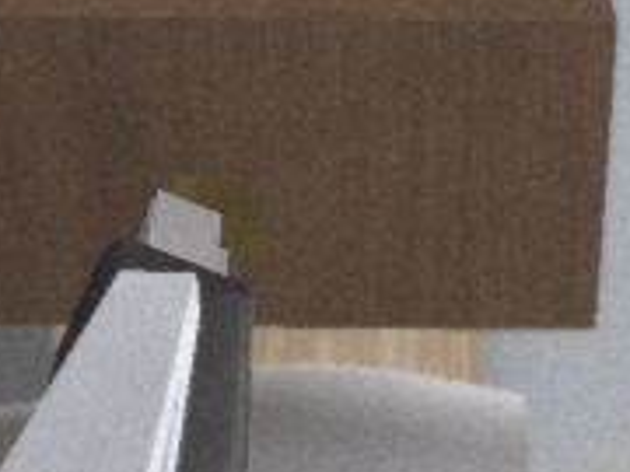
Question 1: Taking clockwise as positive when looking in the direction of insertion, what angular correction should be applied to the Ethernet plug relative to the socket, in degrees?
-25°
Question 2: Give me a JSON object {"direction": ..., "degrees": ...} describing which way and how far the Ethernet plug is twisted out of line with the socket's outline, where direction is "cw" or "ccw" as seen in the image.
{"direction": "cw", "degrees": 25}
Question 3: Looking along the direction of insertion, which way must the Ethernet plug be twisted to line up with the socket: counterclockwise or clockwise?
counterclockwise
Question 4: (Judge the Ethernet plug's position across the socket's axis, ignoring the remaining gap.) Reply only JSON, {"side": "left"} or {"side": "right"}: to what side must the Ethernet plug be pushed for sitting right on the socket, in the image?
{"side": "right"}
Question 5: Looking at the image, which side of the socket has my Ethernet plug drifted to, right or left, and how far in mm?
Left, 3.6 mm
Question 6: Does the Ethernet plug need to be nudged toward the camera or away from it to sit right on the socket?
Away from it
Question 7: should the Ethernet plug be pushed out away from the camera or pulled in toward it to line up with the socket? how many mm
pushed out away from the camera, 2.4 mm
